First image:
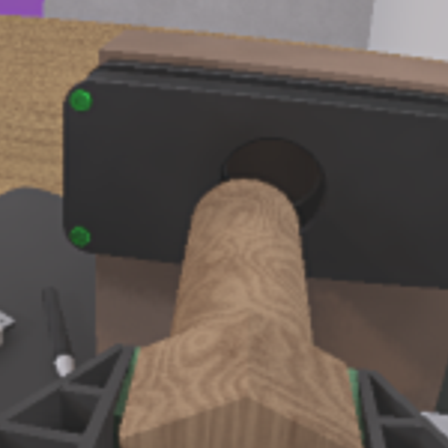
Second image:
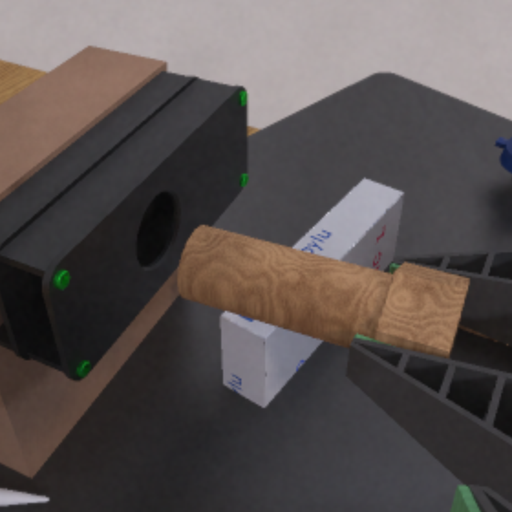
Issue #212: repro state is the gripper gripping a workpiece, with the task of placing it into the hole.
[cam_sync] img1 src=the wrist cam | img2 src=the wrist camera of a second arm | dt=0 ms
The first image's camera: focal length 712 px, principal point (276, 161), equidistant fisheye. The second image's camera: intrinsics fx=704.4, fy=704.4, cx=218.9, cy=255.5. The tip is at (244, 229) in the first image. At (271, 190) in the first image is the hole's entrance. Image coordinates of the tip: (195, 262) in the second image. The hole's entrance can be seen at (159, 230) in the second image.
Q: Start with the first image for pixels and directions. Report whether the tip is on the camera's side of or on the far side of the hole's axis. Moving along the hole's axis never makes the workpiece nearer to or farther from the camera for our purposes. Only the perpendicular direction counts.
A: far side
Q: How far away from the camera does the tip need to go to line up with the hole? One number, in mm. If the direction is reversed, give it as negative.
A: -3.9
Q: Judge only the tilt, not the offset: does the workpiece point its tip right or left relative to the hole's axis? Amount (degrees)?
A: 2.7 degrees left
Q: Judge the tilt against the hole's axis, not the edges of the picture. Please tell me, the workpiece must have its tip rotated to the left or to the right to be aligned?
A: To the right.
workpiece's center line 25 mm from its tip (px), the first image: (243, 278)
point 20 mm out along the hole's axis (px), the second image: (208, 245)
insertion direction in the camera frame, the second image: [-0.89, -0.28, 0.37]
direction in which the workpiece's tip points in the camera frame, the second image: [-0.91, -0.25, 0.34]
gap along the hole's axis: 17.7 mm
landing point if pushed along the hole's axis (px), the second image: (152, 248)
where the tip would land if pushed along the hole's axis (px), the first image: (248, 201)
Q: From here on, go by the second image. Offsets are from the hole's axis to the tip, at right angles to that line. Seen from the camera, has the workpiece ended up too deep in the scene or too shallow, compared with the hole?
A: Too shallow
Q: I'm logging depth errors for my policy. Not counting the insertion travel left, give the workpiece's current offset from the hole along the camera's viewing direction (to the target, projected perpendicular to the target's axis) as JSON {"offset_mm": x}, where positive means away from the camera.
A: {"offset_mm": -1.4}
